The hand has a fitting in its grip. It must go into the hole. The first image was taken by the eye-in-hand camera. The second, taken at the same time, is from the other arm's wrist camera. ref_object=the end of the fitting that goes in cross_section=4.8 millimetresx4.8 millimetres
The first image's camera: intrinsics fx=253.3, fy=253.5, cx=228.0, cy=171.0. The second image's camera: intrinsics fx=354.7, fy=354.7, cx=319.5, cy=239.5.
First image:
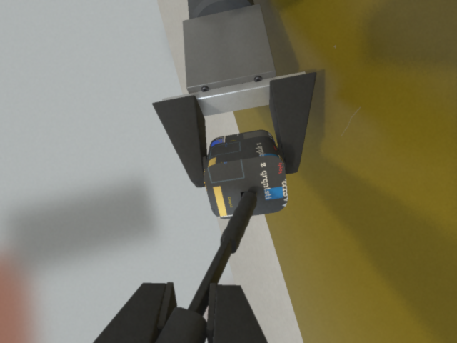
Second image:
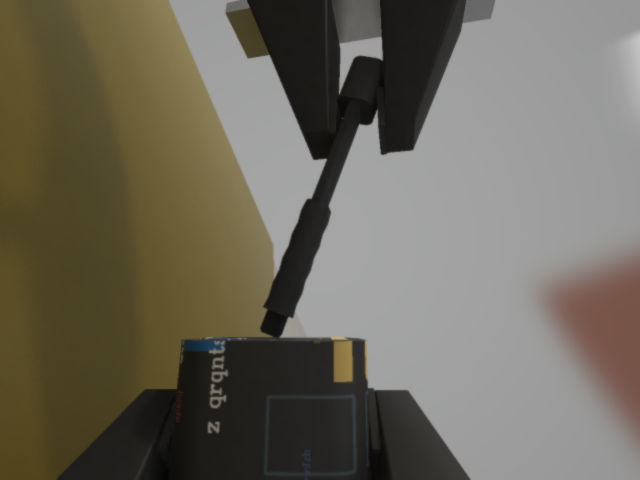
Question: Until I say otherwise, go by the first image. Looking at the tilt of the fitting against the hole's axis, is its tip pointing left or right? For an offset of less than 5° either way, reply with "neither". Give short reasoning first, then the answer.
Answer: Tip at (252, 193)
50 mm back along its center line: (217, 268)
If it were straight, that would be at (263, 270)
The difference has a component of 46.3 px left
At about 2.74 px/mm, that's 46.3 / 2.74 = 16.9 mm
Its rear end leans asin(16.9 / 50) = 20° that way, so its tip points right
Answer: right
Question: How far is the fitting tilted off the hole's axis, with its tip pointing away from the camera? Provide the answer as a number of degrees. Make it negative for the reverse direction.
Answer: 0
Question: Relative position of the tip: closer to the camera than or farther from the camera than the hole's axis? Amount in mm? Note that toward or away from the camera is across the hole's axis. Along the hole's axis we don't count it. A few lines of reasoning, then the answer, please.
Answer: The first image: tip at (252, 193), hole at (245, 195)
The second image: tip at (269, 334), hole at (284, 338)
Let g be the gap along the axis, d the offset away from the first image's camera, and s the offset to the right in the first image
s ≈ 3.8 mm
In the first image it looks -0.5 mm out along the axis: 0.55 g + 0.84 d - 0.02 s = -0.5
In the second image it looks 0.9 mm out along the axis: 1.0 g + 0.02 d = 0.9
Solving: g = 0.9 mm, d = -1.1 mm
Answer: 1.1 mm closer
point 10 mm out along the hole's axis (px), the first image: (246, 206)
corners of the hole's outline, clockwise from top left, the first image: (240, 191), (249, 190), (251, 198), (241, 200)
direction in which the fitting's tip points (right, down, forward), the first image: [0.34, -0.48, 0.80]
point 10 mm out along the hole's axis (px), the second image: (285, 300)
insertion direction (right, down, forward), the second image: [0.00, 0.97, -0.25]
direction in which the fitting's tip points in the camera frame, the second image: [-0.34, 0.91, -0.22]
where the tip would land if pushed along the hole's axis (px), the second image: (269, 338)
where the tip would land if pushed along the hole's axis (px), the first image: (252, 192)
